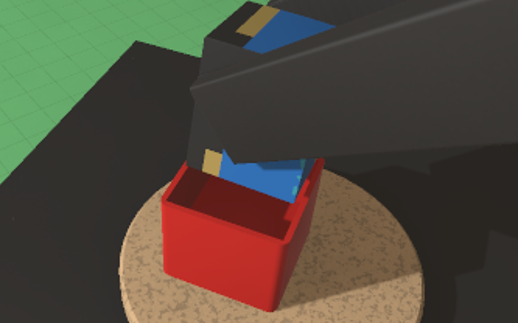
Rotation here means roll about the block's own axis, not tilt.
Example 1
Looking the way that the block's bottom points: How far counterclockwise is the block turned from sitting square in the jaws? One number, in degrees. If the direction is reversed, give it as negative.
4

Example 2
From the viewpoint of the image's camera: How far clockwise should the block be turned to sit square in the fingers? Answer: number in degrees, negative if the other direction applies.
4

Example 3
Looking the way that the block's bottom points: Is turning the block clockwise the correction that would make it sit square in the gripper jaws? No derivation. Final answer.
Yes
